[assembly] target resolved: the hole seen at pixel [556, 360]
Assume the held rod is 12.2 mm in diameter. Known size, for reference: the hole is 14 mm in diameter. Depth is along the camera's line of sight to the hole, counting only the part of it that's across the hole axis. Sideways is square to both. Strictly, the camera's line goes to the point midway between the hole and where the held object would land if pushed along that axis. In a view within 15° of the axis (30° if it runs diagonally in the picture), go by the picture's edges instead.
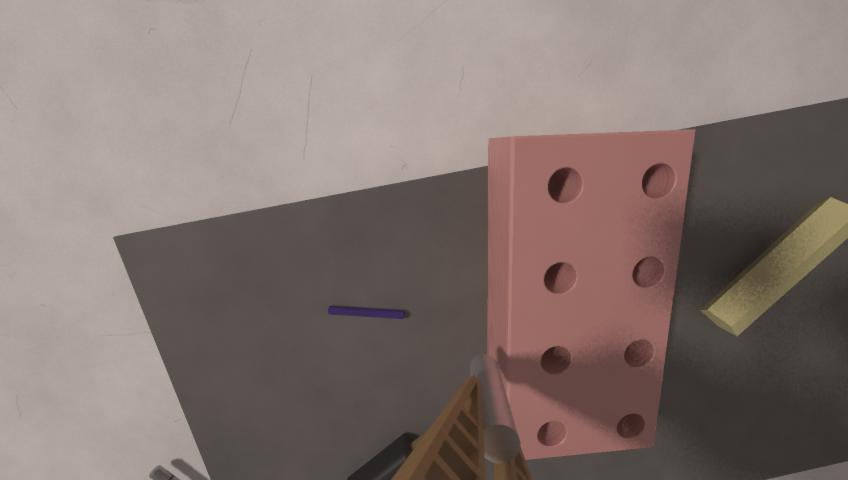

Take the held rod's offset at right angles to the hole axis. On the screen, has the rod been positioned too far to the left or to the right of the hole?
It has been positioned too far to the left.

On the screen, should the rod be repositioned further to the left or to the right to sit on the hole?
It should be repositioned further to the right.

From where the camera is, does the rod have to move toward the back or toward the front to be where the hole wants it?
back

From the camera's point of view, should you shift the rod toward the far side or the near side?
The far side

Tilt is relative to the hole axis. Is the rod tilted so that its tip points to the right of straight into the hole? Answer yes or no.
yes

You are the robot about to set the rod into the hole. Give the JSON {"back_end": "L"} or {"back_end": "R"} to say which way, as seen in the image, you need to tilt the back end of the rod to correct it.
{"back_end": "R"}

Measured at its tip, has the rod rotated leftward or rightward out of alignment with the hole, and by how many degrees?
Rightward, 3°

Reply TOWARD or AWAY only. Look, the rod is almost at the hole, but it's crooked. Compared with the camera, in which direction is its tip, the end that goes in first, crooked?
AWAY

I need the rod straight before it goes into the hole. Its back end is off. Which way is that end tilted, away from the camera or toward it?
Toward the camera.

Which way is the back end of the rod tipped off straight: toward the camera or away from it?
The back end is tipped toward the camera.
